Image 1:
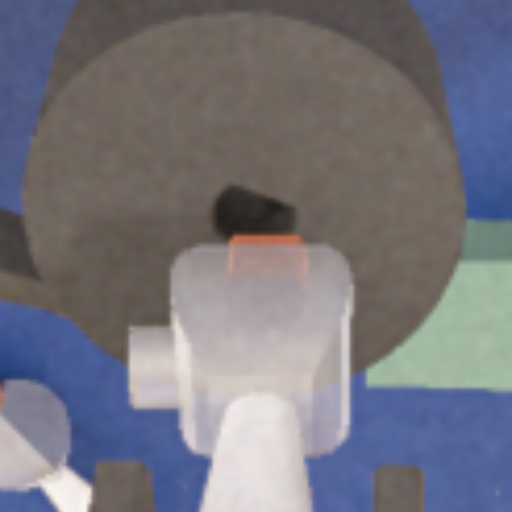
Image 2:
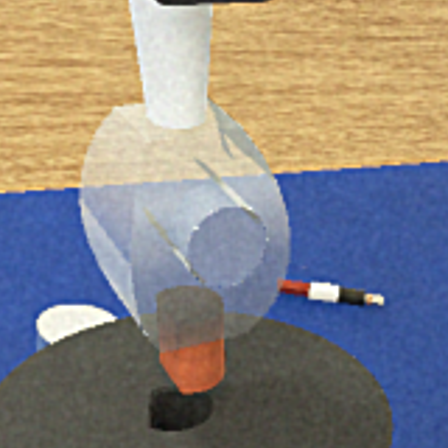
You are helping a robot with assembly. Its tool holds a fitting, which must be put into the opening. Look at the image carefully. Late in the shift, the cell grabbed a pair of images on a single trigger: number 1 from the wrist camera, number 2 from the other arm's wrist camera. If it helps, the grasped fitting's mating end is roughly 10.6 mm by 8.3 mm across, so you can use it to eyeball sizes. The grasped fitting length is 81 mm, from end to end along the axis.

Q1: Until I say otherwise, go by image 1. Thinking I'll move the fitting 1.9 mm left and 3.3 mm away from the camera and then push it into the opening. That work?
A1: No. That move goes the wrong way. Turn the fitting 23.9 degrees clockwise, as seen from its rear end. Shift the fitting 1.9 mm left and 3.3 mm towards the camera. Then push it straight in.
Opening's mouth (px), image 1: (254, 216)
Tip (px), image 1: (267, 252)
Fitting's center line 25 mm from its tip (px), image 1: (263, 357)
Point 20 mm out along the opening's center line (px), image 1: (252, 295)
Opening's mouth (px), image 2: (173, 407)
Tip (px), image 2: (189, 373)
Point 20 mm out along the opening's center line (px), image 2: (166, 284)
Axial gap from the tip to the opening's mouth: 4.1 mm
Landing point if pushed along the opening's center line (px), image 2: (190, 396)
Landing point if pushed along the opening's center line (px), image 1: (267, 237)
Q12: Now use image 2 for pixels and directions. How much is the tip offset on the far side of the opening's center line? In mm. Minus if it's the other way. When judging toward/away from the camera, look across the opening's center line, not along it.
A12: +2.7
